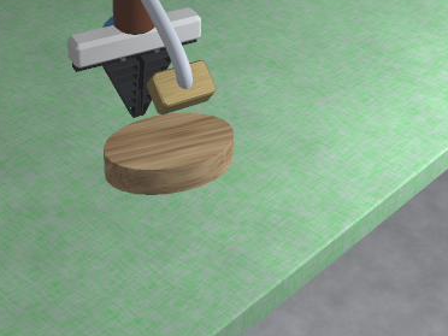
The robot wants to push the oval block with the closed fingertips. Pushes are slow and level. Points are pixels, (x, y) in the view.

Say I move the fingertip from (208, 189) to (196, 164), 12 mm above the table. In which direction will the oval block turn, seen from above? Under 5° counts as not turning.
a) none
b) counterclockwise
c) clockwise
b

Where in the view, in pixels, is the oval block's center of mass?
(169, 152)

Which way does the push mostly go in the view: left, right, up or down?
up
